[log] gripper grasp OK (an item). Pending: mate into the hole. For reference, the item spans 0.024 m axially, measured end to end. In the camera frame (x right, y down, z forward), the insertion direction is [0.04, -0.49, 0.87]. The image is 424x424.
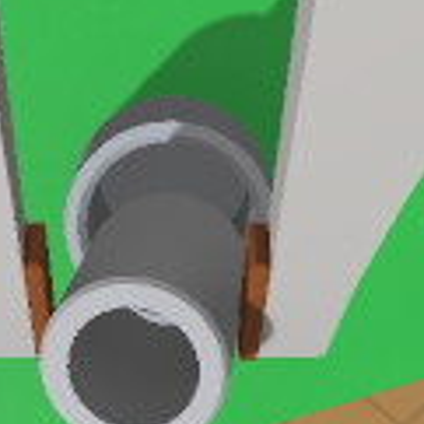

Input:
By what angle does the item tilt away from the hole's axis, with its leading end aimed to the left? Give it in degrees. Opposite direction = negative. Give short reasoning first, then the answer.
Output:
Leading end at (168, 272)
20 mm back along its center line: (140, 350)
If it were straight, that would be at (163, 351)
The difference has a component of 23.2 px to the left
At about 11.57 px/mm, that's 23.2 / 11.57 = 2.0 mm
Its rear end leans asin(2.0 / 20) = 6° that way, so its leading end points to the right
=> -6
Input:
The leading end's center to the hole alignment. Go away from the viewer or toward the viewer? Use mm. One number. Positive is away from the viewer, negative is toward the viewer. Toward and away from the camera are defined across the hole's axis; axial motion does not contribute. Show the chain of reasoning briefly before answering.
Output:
Leading end at (168, 272), hole at (170, 228)
Gap along the axis ≈ 8.7 mm
Pushed straight in, it lands at (170, 244)
Its miss has a component of 15.7 px away from the viewer
Scale that way ≈ 9.18 px/mm
Offset = 15.7 / 9.18 = 1.7 mm
=> -1.7
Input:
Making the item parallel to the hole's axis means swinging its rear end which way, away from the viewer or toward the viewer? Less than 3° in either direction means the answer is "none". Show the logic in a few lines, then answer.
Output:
If it were straight, the item would be seen about 20° from end-on
It's seen about 21° from end-on
Its rear end leans 21 - 20 = 1° away from the viewer, so its leading end points toward the viewer
=> none
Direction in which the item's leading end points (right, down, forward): [0.14, -0.48, 0.86]
